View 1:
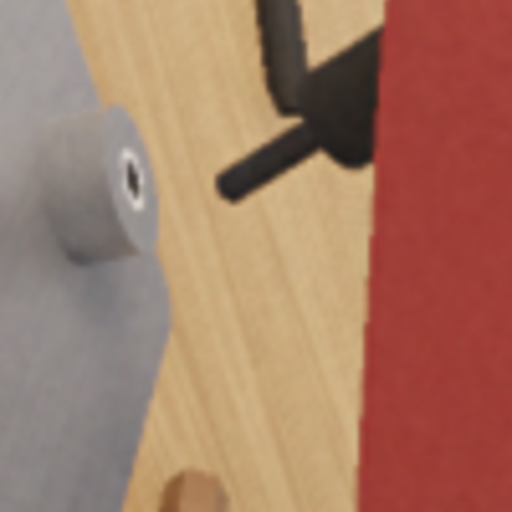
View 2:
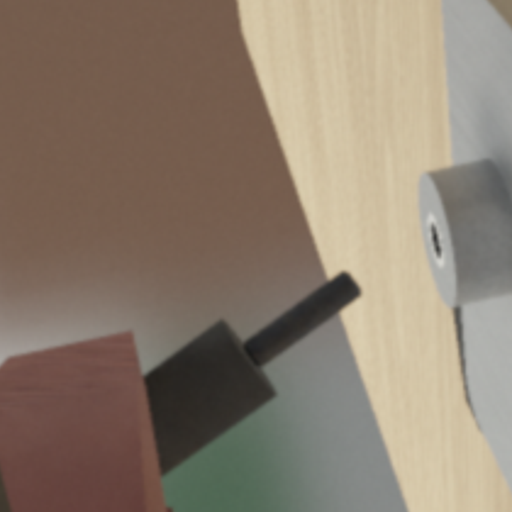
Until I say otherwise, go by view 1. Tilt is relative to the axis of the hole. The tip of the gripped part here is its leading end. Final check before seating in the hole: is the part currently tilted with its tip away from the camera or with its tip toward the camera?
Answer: It is tilted with its tip 18.0° away from the camera.
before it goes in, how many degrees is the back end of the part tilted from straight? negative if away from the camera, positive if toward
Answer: +18.0°
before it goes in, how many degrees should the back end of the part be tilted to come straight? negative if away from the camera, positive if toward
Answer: -18.0°
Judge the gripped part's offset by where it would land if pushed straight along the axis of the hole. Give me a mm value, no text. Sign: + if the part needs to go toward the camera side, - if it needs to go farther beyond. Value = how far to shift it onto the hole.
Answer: -4.7
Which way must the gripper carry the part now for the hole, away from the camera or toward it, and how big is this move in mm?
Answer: Away from the camera, 4.7 mm.
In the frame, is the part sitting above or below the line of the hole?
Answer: Below
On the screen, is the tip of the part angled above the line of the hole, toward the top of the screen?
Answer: No
